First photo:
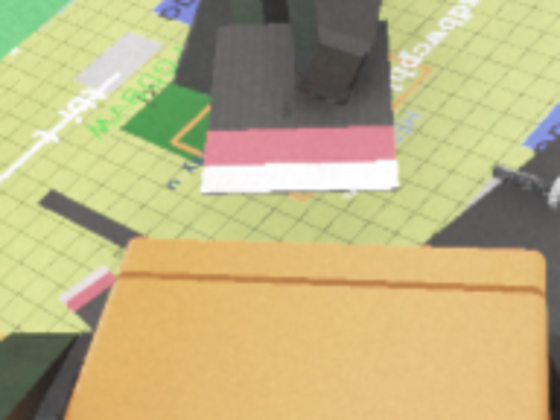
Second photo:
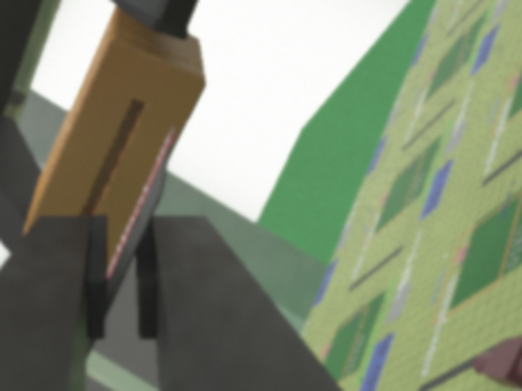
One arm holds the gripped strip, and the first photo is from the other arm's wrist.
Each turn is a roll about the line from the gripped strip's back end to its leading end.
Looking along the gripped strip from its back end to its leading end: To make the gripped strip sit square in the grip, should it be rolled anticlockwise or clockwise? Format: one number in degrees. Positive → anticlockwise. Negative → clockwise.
23

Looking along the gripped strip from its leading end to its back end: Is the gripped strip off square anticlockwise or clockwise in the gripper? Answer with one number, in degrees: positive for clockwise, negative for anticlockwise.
-23
